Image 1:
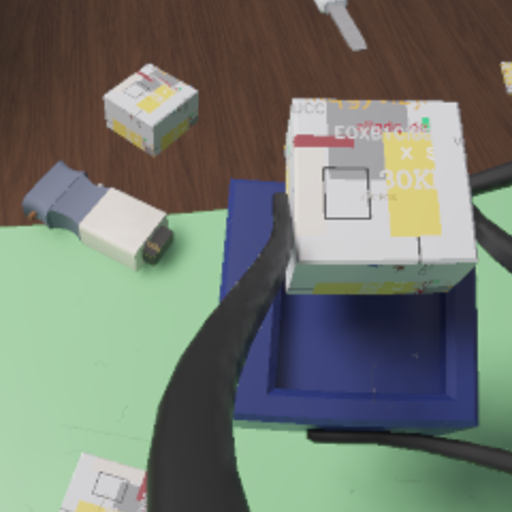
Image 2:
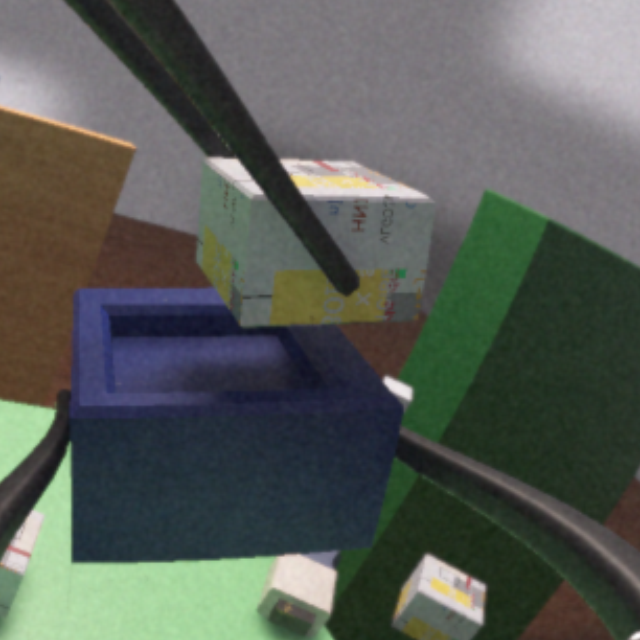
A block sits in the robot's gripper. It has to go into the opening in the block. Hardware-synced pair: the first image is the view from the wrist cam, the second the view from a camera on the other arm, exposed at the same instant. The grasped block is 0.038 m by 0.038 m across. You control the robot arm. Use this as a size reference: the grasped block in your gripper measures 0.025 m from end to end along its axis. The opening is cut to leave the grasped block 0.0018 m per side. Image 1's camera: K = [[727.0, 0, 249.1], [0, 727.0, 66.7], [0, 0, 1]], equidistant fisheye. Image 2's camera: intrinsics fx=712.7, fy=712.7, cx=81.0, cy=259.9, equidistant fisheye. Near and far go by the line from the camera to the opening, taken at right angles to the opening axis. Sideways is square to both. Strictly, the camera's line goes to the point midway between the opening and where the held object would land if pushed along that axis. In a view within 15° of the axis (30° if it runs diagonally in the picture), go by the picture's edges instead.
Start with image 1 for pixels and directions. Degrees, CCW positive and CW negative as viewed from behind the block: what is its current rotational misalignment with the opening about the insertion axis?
4°
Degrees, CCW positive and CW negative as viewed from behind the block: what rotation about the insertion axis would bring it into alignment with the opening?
-4°
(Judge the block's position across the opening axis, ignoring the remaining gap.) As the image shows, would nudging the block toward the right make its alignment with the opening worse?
No
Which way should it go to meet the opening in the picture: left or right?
Right
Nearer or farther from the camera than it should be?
farther
